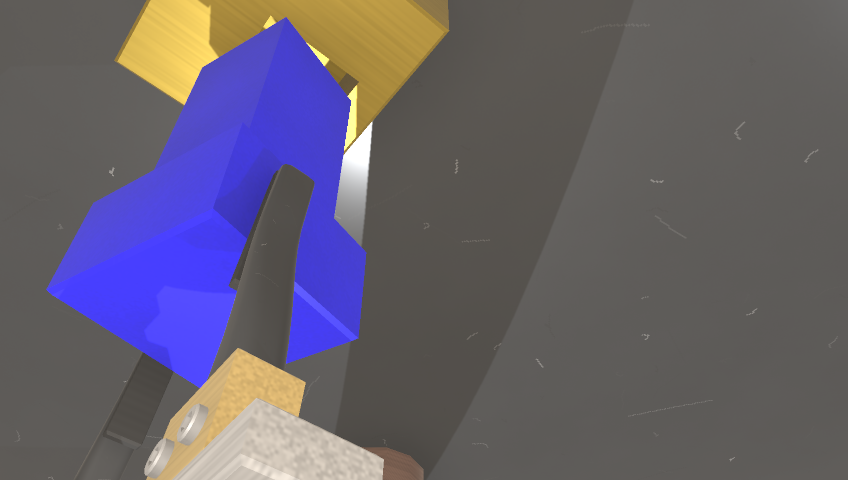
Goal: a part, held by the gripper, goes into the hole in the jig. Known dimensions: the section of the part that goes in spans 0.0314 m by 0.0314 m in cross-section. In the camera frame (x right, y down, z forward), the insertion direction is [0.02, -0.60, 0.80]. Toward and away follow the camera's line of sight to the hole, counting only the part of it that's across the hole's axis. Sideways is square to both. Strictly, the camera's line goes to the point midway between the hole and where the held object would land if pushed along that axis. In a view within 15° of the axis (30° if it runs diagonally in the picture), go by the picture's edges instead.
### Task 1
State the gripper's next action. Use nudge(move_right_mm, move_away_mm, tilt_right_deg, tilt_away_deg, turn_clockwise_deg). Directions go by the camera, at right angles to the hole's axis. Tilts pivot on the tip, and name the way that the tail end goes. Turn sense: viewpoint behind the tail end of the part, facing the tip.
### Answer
nudge(3.1, 3.0, -5, -8, -21)
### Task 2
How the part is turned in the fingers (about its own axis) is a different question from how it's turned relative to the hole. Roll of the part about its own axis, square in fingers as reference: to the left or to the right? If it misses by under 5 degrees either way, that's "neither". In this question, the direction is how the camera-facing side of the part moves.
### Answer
Right
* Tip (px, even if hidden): (278, 83)
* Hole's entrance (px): (288, 88)
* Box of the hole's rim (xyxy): [218, 15, 359, 151]
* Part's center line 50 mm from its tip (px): (245, 194)
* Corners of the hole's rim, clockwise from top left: (270, 15), (359, 81), (303, 151), (218, 94)
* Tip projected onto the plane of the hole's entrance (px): (282, 75)
